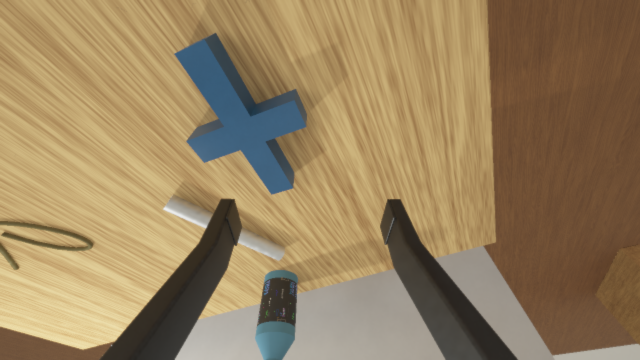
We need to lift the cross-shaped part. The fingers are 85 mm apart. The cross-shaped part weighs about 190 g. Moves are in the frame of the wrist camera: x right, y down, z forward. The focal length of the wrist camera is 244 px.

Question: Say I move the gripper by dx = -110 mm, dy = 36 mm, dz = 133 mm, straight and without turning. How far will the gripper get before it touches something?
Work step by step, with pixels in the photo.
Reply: Path of the gripper's tip: (311, 213) to (218, 228)
Height above the table: 146 mm to 65 mm
Nothing is in the way.
Answer: All the way

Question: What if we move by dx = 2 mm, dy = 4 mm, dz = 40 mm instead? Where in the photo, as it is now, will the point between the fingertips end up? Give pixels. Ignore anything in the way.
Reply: (315, 210)

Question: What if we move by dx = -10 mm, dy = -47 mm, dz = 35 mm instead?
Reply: (299, 142)

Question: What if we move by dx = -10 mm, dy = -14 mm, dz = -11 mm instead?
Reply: (292, 189)

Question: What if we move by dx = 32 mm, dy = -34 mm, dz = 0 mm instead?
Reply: (365, 156)
